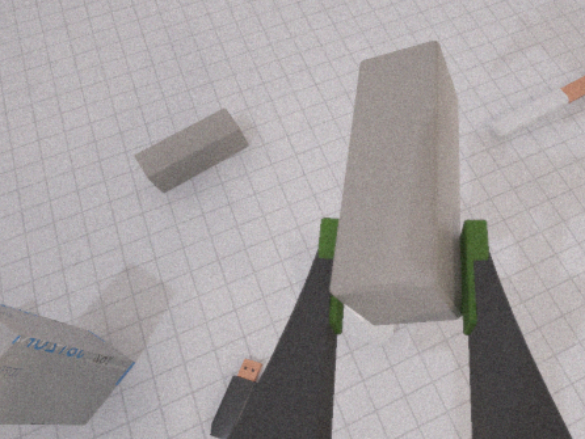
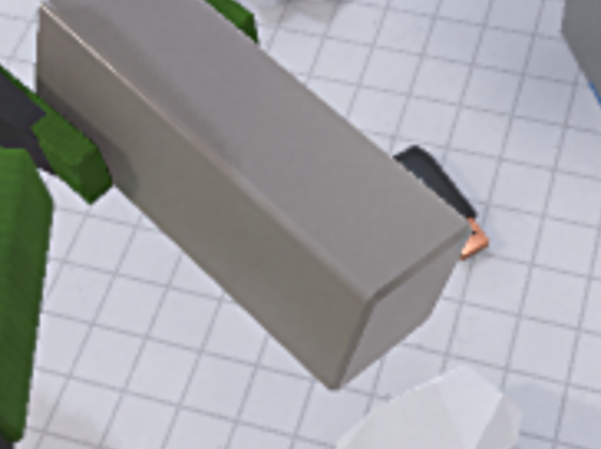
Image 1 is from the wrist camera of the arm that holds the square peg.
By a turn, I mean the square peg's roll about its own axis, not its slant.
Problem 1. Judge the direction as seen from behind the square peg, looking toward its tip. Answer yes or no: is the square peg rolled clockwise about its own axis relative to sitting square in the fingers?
no
